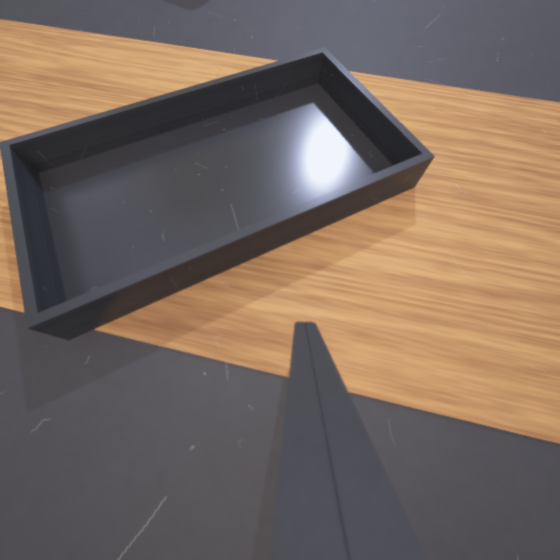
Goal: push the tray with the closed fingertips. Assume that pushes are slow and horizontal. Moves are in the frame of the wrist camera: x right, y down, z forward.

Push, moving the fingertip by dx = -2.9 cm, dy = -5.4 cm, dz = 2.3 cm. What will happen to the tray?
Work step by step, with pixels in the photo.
The push goes from (304, 325) to (236, 199).
In the photo, it goes mostly up.
The center of mass is at (222, 173). Projected to the push's height, it's at (220, 163).
The push's line passes through the center of mass.
Pushing up, through the center of mass, slides it with almost no turn.
Answer: It slides along with almost no turn.
